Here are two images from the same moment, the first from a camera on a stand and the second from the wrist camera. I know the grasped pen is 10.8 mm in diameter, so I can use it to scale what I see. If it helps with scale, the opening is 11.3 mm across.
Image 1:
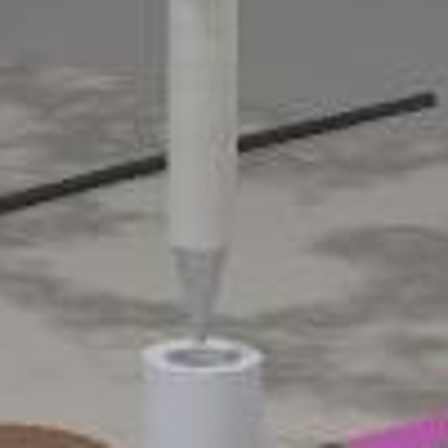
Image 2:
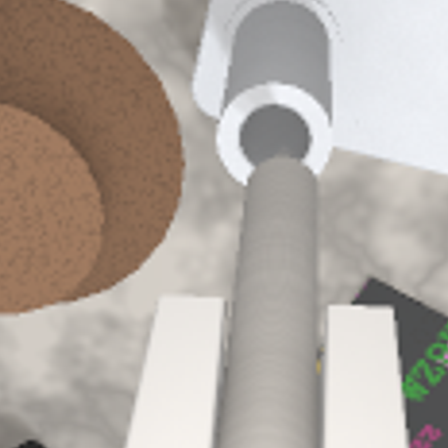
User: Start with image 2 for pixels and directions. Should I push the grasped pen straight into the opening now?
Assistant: No. Shift the grasped pen 1.7 mm left. Then guide it straight in.
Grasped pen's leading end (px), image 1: x=200, y=344
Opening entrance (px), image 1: x=202, y=355
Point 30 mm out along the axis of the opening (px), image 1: x=204, y=162
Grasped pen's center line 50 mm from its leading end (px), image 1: x=203, y=20
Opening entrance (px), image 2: x=274, y=139
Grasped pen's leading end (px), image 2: x=284, y=148
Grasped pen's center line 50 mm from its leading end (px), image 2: x=275, y=305
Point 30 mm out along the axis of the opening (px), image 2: x=268, y=222
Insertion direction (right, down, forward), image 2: [0.05, -0.55, 0.83]
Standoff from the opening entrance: 2.3 mm
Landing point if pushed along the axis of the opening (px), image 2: x=285, y=143
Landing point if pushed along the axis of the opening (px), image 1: x=199, y=358
